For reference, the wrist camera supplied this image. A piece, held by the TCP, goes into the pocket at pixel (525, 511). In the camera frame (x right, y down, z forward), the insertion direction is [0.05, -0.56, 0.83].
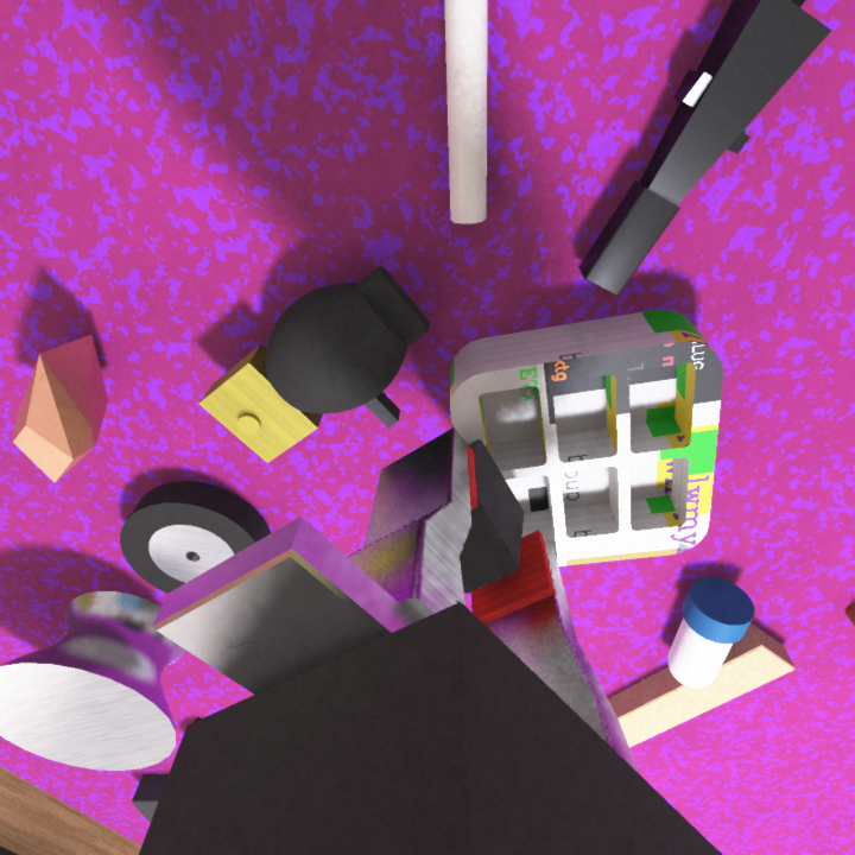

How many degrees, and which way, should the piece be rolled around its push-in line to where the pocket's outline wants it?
23° clockwise.

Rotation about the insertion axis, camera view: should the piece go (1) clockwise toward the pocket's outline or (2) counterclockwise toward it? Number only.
1

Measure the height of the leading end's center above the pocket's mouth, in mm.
5.3 mm

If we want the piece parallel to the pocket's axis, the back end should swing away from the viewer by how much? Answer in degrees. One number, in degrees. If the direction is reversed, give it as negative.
22

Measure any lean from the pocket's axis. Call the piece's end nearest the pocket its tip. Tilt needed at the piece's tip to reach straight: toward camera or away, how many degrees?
Toward, 22°

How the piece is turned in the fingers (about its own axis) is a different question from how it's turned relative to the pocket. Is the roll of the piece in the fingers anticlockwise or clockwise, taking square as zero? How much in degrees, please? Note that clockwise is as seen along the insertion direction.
Clockwise, 3°

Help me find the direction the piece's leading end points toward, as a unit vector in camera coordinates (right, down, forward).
[0.20, -0.22, 0.96]

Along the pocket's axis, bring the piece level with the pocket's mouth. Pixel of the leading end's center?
(480, 475)

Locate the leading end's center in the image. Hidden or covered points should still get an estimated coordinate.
(480, 487)

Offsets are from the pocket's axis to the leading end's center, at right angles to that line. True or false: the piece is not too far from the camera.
True

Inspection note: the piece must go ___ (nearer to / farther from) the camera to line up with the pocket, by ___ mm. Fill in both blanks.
Farther from, 15.7 mm

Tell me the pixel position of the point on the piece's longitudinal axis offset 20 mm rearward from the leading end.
(472, 512)
